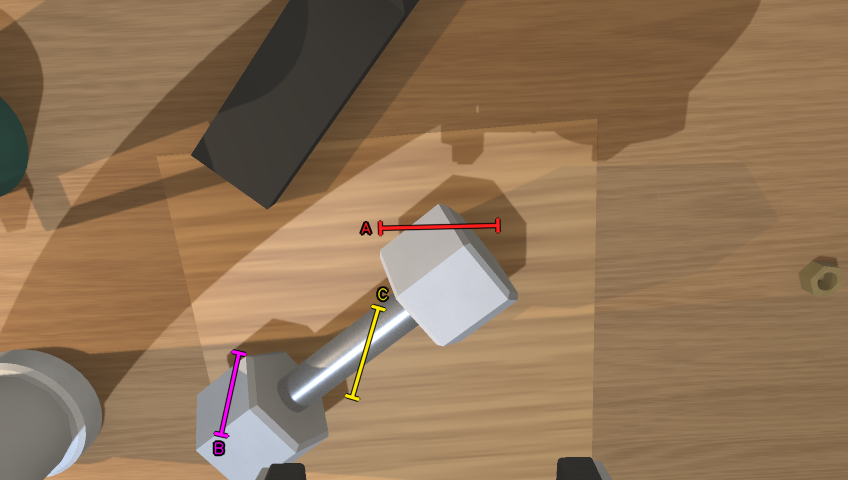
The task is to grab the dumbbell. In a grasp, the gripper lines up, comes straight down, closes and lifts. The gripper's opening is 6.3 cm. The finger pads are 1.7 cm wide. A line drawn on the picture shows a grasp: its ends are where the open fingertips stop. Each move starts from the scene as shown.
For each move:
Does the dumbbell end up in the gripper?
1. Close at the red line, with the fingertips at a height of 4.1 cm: No
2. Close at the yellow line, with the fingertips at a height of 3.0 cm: No
